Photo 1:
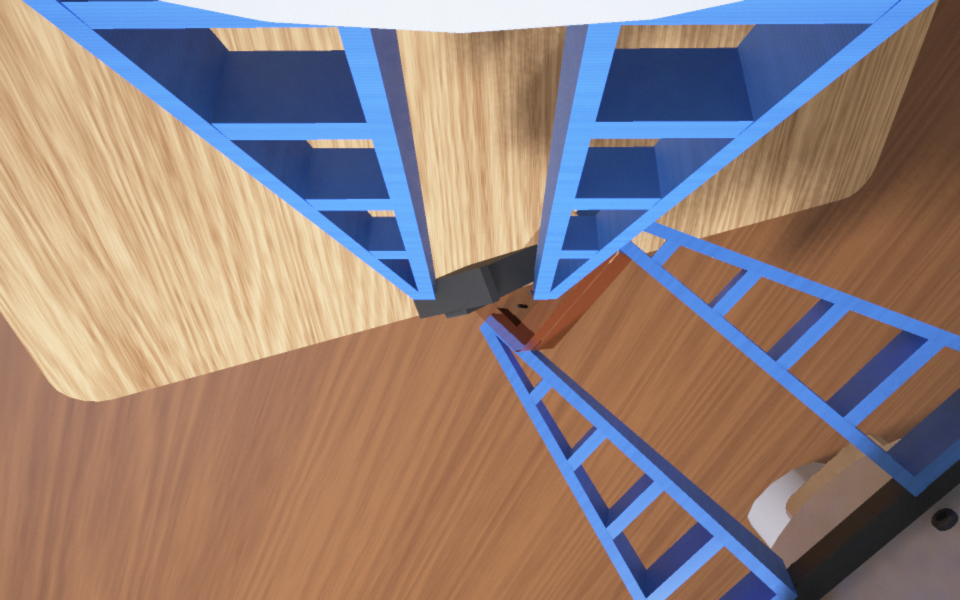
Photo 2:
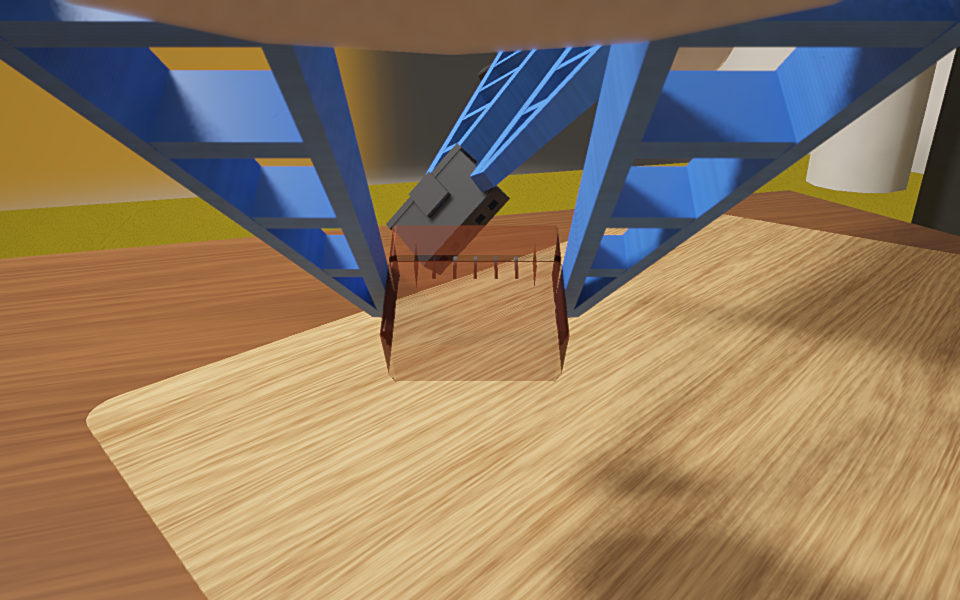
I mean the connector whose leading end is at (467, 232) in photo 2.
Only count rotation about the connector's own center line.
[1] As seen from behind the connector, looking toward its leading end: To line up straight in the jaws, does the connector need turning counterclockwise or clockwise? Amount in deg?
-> Clockwise, 29°
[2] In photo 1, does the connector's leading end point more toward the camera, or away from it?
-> Away
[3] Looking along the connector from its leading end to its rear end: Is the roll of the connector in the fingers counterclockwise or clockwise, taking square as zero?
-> Clockwise
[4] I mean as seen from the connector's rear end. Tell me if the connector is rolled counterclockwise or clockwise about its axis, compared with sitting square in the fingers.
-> Counterclockwise
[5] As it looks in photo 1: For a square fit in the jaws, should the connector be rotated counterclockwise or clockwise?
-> Clockwise
